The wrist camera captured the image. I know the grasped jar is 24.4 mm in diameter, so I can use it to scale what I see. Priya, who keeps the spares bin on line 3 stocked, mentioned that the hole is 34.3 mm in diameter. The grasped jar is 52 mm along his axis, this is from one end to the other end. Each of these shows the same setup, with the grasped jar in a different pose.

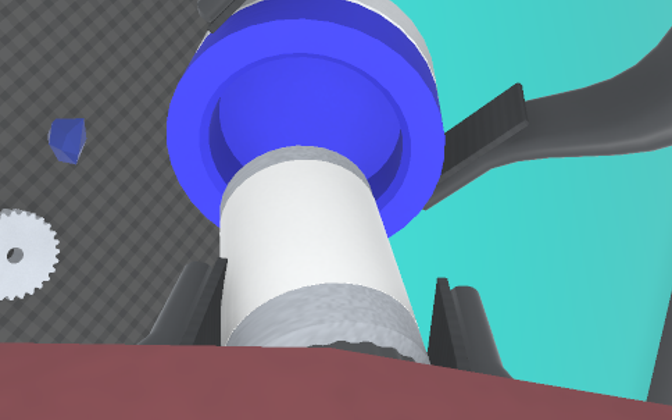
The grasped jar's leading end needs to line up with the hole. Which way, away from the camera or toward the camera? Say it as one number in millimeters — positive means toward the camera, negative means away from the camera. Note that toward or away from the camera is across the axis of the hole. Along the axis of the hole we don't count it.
2.7

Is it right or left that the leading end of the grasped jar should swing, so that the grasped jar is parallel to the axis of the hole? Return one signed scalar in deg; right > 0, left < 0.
12

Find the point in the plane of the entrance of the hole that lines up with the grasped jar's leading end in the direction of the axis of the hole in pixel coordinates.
[302, 163]

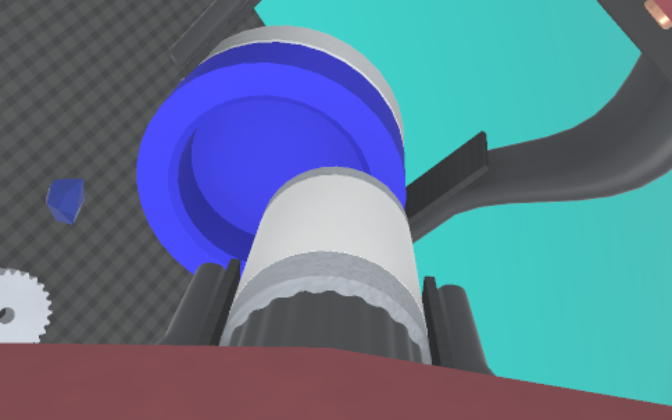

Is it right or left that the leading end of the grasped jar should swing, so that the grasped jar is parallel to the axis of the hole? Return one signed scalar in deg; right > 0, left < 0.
0

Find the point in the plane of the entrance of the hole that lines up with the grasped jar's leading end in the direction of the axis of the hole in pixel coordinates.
[339, 202]

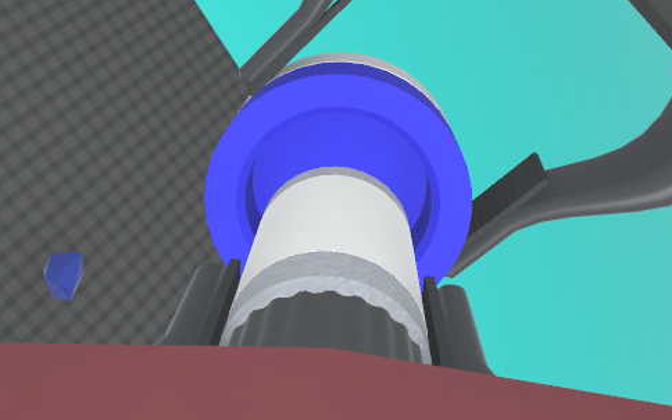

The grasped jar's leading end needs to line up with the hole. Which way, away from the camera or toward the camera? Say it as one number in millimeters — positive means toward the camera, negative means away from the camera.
0.0

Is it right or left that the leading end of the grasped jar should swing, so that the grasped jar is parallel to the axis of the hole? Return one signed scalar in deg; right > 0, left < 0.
0

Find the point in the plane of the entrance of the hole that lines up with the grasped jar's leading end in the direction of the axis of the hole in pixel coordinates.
[337, 205]

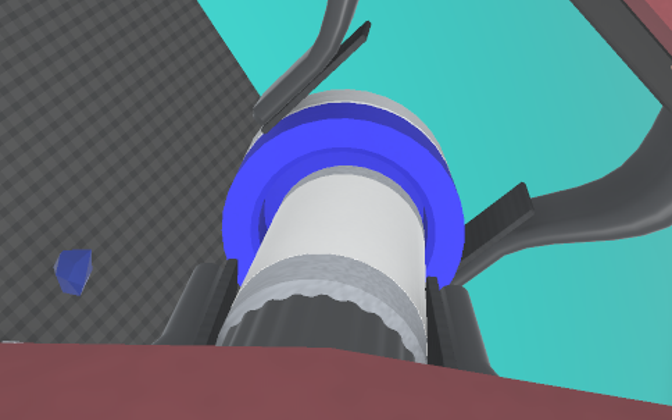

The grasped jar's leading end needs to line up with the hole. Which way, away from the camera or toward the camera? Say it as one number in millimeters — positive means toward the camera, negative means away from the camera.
-11.4

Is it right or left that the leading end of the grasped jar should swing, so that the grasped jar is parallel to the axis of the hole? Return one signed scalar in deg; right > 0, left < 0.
-5

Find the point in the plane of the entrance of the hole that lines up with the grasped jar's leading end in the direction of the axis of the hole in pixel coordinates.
[350, 182]

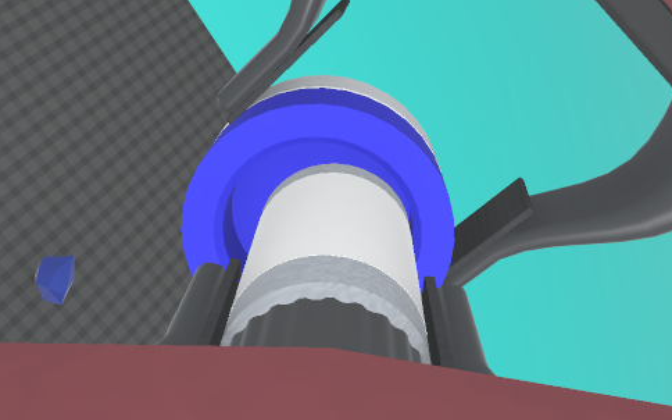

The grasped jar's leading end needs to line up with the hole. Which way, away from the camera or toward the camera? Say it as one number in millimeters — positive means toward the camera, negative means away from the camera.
-5.4

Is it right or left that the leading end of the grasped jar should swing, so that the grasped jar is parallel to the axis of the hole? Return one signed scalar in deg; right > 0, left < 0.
0

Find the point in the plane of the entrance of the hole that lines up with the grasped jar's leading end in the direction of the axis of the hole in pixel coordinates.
[336, 210]

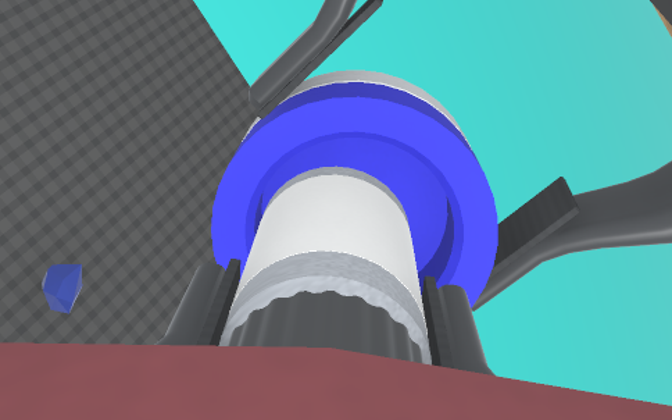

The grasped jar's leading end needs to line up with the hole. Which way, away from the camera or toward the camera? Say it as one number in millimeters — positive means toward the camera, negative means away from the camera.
-1.8

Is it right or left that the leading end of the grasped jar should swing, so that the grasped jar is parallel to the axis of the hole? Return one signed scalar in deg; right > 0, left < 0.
0

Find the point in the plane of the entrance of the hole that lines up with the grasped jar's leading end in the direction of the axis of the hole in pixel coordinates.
[335, 226]

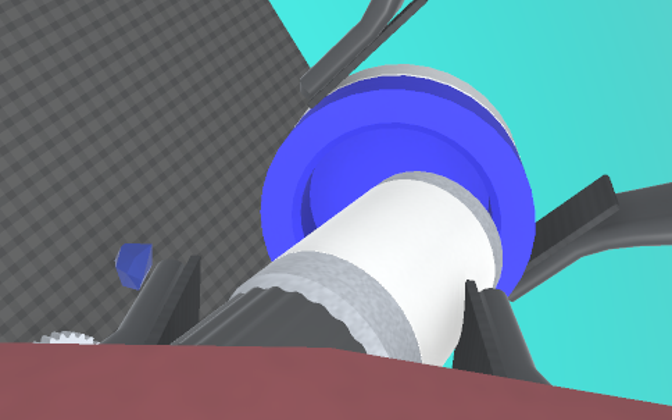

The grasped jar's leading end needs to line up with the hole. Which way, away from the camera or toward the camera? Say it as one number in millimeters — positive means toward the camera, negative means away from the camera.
-2.6

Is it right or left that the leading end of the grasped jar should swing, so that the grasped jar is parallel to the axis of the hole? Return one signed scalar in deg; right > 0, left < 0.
-22

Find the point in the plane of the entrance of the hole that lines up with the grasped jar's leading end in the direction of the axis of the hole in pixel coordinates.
[432, 213]

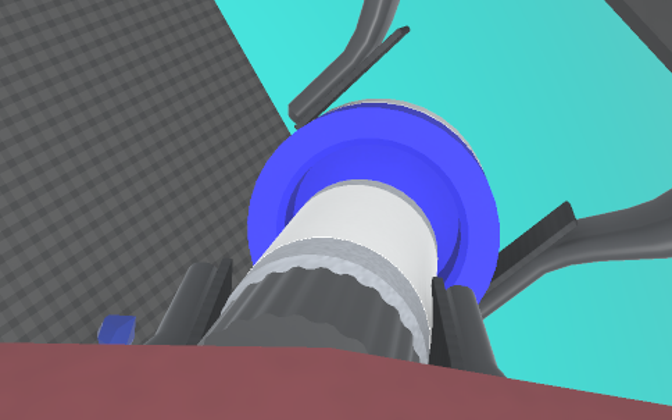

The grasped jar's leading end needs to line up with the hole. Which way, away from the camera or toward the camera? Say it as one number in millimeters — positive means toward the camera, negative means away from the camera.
-2.6

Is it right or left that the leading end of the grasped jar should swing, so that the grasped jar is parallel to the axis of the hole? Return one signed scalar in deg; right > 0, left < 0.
-1

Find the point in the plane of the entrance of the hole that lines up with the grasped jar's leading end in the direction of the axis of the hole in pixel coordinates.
[372, 220]
